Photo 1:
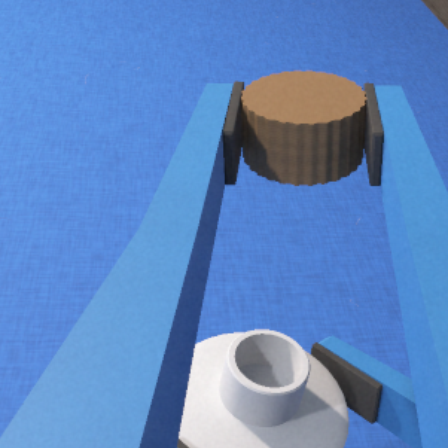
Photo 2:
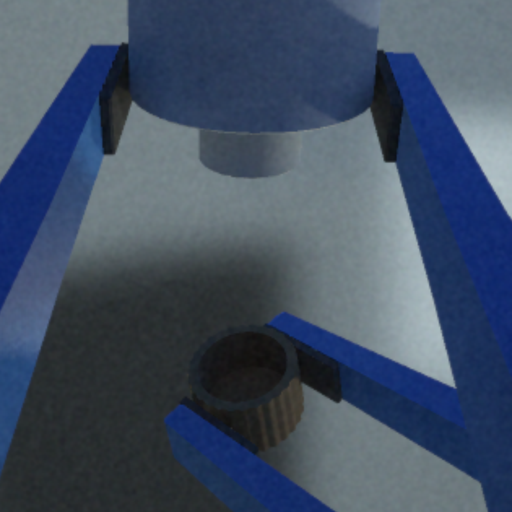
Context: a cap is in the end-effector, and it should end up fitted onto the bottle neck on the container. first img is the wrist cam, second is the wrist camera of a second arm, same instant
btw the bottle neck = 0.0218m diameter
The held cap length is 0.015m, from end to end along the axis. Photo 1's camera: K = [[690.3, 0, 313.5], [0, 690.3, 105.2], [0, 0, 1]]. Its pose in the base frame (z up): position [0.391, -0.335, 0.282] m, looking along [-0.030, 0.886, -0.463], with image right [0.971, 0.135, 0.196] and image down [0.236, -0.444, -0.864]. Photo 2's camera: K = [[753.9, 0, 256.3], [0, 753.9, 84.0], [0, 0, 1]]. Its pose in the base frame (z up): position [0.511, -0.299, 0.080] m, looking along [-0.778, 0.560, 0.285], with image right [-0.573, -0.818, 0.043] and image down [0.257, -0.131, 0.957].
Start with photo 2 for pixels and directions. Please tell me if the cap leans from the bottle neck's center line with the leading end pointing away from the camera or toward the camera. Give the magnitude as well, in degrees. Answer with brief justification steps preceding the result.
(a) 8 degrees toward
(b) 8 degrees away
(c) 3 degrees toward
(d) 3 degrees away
Leading end at (242, 365)
10 mm back along its center line: (248, 394)
If it were straight, that would be at (241, 398)
The difference has a component of 4.0 px away from the camera
At about 2.76 px/mm, that's 4.0 / 2.76 = 1.4 mm
Its tail end leans asin(1.4 / 10) = 8° that way, so its leading end points toward the camera
=> a

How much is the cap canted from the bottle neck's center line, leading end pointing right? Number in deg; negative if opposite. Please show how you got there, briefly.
Leading end at (242, 365)
10 mm back along its center line: (248, 394)
If it were straight, that would be at (241, 398)
The difference has a component of 6.5 px right
At about 3.99 px/mm, that's 6.5 / 3.99 = 1.6 mm
Its tail end leans asin(1.6 / 10) = 9° that way, so its leading end points left
=> -9

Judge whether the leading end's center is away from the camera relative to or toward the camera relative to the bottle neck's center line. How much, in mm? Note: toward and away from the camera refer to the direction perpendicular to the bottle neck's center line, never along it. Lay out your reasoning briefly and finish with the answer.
Photo 2: leading end at (242, 365), bottle neck at (249, 158)
Photo 1: leading end at (303, 153), bottle neck at (269, 359)
Let g be the gap along the axis, d the offset away from photo 2's camera, and s the offset to the right in photo 2
s ≈ -0.5 mm
In photo 2 it looks 50.6 mm out along the axis: 0.92 g - 0.39 d = 50.6
In photo 1 it looks -5.2 mm across the axis (right is positive): -0.83 d - 0.56 s = -5.2
Solving: g = 57.8 mm, d = 6.6 mm
=> 6.6 mm away
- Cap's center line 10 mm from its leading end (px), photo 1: (303, 113)
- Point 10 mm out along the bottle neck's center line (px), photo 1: (277, 330)
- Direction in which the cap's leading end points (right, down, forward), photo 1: [-0.02, 0.90, 0.44]
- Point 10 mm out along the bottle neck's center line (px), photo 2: (248, 200)
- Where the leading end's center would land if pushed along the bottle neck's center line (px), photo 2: (248, 146)
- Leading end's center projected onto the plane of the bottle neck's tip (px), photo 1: (253, 342)

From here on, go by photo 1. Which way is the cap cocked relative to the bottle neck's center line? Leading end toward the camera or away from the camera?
Away

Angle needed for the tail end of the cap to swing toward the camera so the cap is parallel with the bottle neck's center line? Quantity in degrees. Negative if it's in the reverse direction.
-3
